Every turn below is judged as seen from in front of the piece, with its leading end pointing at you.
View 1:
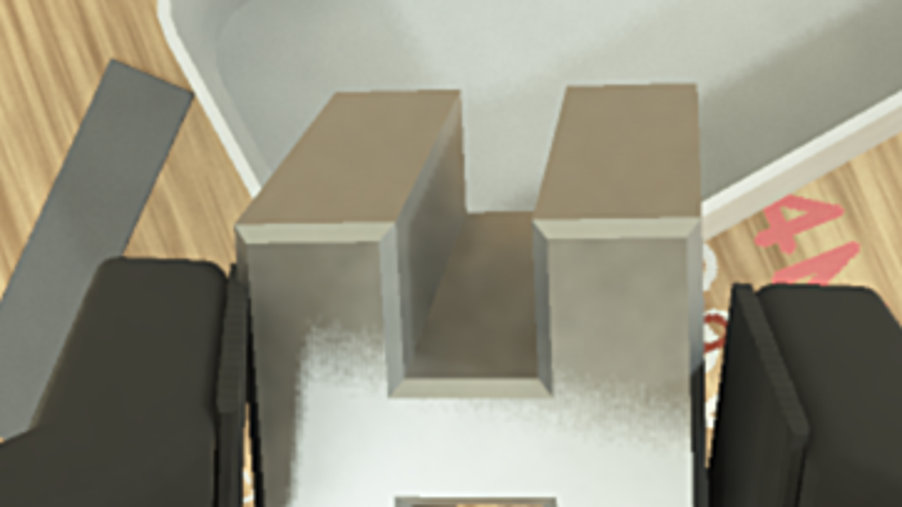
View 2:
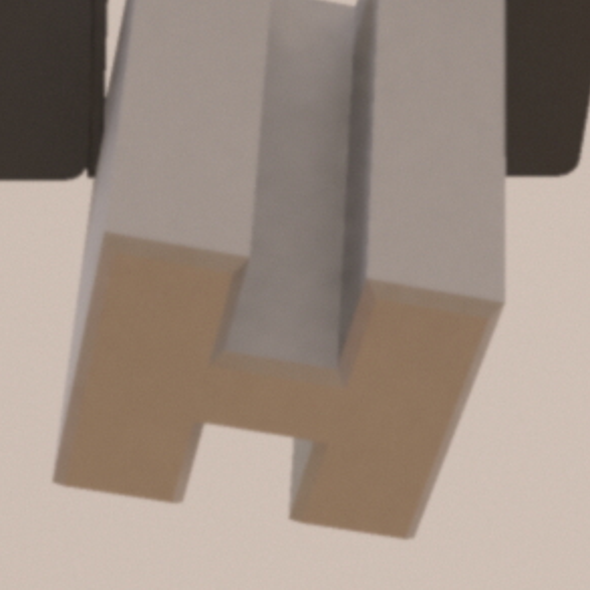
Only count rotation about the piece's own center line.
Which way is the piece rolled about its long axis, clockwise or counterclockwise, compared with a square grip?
clockwise
